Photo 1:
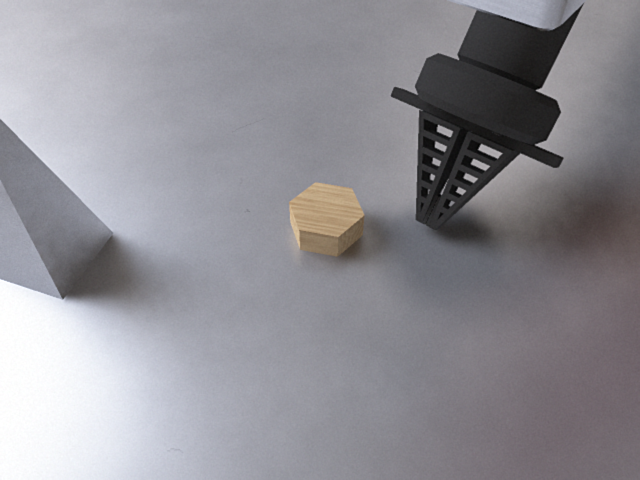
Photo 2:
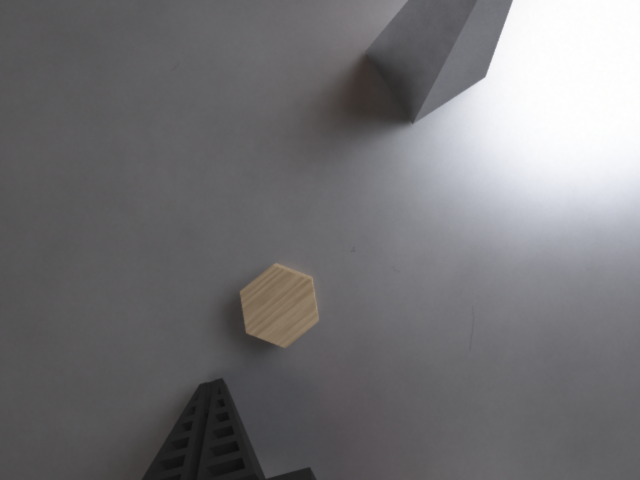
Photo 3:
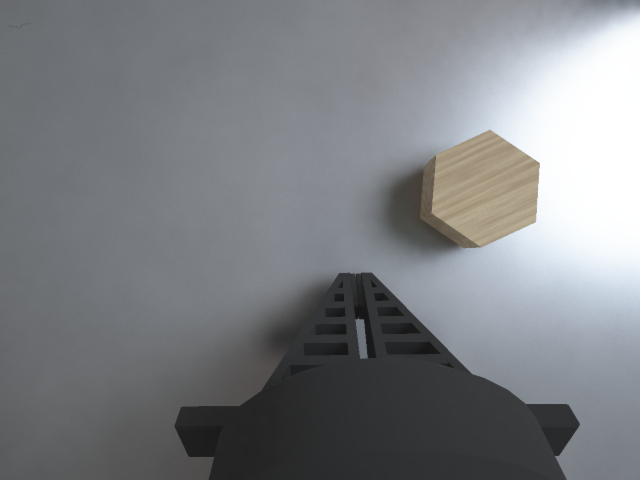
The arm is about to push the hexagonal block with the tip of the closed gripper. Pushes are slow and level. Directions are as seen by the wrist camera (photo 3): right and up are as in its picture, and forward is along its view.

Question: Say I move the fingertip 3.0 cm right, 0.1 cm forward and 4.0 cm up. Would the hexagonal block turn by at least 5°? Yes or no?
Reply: Yes

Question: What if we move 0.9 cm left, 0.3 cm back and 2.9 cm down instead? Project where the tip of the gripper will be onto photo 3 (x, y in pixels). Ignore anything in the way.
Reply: (331, 353)
